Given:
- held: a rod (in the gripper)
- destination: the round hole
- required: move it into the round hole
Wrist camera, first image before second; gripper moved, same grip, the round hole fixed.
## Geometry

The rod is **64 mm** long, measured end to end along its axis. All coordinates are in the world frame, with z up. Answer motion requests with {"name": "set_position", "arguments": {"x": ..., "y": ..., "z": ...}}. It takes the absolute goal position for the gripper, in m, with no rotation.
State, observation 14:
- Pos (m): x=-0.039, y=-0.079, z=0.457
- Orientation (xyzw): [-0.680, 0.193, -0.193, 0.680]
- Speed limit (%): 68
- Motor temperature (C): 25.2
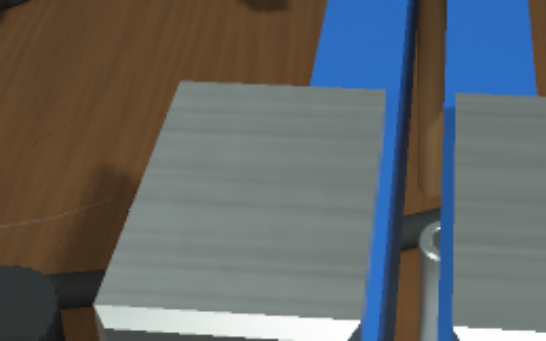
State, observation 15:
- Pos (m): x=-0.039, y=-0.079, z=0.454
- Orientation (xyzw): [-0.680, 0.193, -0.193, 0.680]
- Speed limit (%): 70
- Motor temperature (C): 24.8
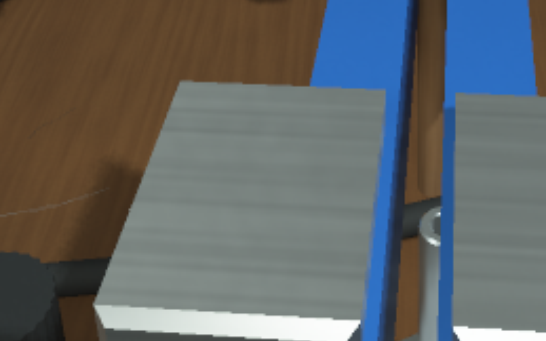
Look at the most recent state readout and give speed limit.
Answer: 70%
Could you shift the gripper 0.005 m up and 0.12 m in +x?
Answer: {"name": "set_position", "arguments": {"x": 0.081, "y": -0.079, "z": 0.459}}
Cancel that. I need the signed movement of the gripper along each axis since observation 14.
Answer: x=0.000, y=0.000, z=-0.003
